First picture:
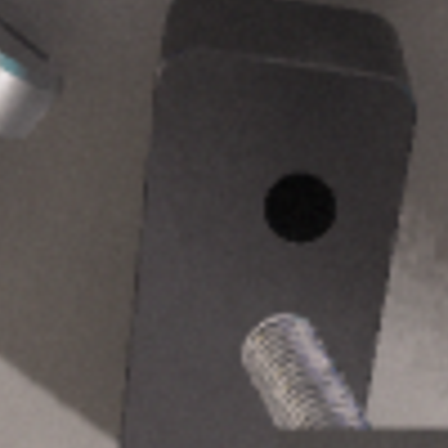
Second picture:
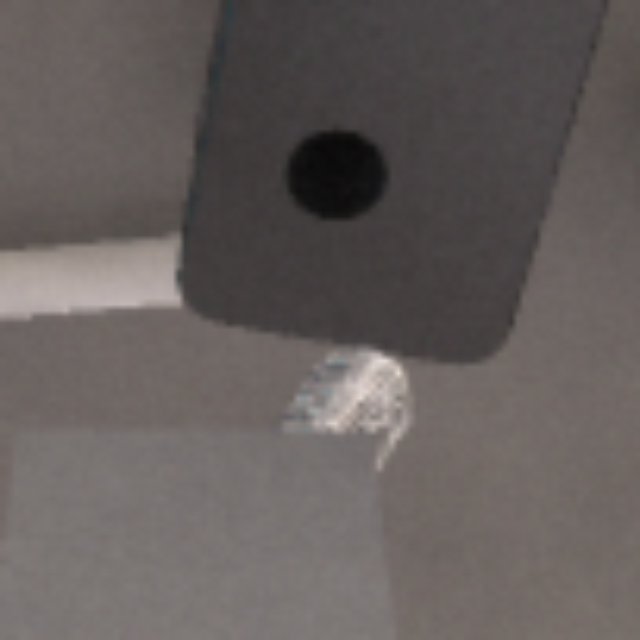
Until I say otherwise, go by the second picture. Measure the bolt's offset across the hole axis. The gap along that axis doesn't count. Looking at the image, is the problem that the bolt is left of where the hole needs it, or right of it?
It's right of it.

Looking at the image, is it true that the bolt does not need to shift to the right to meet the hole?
Yes

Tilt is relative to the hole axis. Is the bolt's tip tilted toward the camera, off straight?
No.

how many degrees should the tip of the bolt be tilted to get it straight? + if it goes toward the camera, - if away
+9°

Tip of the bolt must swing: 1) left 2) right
1

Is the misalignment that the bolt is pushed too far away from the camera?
No

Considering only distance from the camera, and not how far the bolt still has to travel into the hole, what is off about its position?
It is too close to the camera

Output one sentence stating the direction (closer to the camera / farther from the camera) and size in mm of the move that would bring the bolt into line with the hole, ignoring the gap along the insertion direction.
Move it 1.7 mm farther from the camera.
